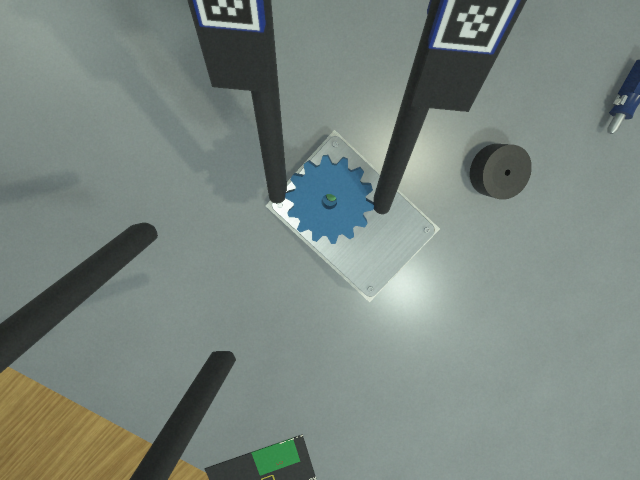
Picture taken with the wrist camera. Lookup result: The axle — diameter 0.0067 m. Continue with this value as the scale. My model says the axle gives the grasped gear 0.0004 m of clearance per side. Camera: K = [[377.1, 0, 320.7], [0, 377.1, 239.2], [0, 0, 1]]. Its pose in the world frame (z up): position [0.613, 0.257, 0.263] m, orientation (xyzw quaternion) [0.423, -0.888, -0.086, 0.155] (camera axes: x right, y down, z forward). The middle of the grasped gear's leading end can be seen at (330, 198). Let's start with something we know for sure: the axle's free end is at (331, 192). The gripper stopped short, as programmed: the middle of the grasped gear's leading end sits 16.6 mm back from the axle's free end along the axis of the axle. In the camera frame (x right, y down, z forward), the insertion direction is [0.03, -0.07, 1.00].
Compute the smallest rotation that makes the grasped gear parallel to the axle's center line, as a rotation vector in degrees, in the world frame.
[10, 9, -4]
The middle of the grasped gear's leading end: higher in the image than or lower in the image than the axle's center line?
Lower
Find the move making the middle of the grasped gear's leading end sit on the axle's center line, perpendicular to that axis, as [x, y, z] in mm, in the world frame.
[2.5, -3.0, -0.7]
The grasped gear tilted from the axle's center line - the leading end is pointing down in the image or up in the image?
Up
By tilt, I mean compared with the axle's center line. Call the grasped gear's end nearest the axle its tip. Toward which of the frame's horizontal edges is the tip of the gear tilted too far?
Toward the top edge
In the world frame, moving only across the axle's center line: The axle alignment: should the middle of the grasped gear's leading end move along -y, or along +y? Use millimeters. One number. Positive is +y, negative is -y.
-3.0
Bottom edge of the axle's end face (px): (331, 197)
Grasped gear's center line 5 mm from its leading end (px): (329, 200)
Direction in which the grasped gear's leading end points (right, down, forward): [0.07, -0.31, 0.95]
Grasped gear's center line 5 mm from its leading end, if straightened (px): (330, 198)
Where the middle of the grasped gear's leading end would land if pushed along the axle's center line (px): (330, 199)
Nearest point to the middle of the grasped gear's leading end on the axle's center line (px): (331, 190)
